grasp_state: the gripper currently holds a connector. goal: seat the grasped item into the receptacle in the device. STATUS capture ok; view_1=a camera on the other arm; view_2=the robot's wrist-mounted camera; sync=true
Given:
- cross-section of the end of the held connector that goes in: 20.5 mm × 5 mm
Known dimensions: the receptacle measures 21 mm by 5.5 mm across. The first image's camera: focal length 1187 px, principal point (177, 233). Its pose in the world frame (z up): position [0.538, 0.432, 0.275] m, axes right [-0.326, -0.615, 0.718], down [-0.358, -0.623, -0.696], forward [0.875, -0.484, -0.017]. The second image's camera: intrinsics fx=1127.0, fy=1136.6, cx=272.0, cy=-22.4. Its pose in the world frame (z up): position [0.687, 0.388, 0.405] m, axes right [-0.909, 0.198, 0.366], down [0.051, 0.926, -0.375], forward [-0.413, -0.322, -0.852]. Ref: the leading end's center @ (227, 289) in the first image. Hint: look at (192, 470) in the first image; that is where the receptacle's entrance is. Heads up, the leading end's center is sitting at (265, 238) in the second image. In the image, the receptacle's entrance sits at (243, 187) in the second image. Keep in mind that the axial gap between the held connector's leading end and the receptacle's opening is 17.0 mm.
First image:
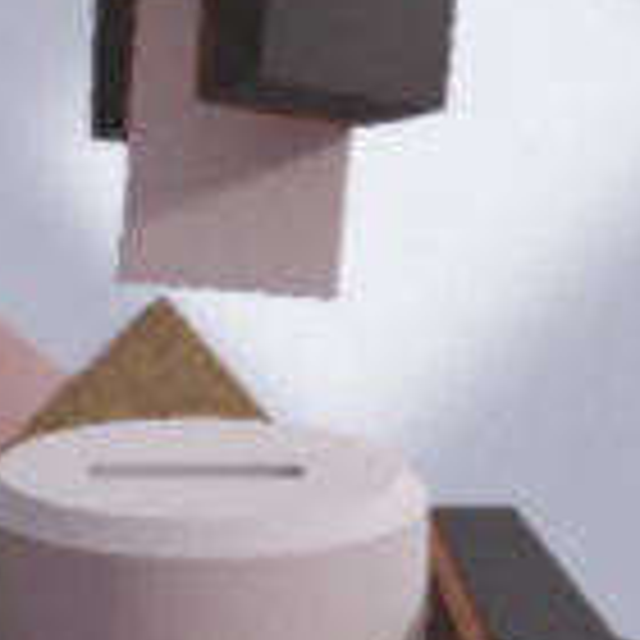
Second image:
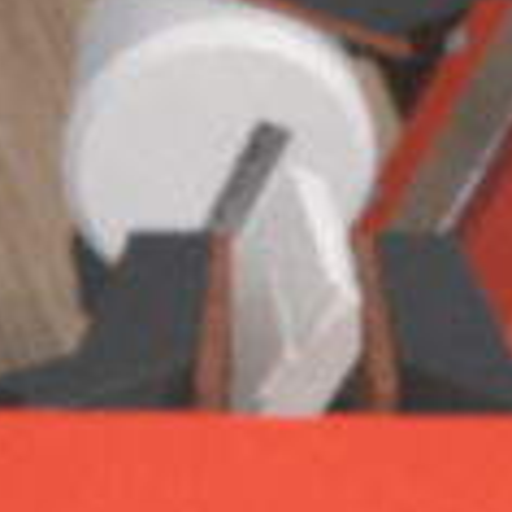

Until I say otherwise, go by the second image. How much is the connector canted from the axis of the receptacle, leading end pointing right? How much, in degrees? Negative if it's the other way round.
-3

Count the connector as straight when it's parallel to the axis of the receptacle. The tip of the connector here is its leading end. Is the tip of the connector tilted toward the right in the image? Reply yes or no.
no

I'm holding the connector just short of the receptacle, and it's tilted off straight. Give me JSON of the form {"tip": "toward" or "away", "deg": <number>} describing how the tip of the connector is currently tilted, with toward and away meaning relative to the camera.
{"tip": "away", "deg": 4}

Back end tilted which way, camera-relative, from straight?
Toward the camera.

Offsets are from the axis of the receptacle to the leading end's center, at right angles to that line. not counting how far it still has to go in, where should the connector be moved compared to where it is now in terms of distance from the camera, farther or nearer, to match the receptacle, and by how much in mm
farther, 2.7 mm

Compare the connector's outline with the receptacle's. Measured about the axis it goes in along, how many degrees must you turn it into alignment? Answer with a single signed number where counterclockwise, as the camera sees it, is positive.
+5 degrees

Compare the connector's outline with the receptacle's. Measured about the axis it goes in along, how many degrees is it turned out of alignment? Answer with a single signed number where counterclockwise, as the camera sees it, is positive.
-5 degrees

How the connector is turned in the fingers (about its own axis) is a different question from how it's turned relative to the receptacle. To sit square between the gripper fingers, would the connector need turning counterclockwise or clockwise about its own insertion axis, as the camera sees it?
Counterclockwise
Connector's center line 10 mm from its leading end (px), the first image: (236, 183)
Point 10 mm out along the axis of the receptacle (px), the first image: (192, 364)
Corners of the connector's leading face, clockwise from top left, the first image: (115, 282), (123, 277), (336, 297), (339, 302)
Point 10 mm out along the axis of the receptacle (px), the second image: (249, 227)
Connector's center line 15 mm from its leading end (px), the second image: (283, 306)
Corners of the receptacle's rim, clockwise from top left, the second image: (258, 117), (294, 131), (229, 253), (194, 240)
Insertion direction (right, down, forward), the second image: [-0.10, -0.35, 0.93]
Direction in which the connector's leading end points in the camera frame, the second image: [-0.14, -0.29, 0.95]
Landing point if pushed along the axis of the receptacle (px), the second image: (253, 168)
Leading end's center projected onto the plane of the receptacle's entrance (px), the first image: (227, 470)
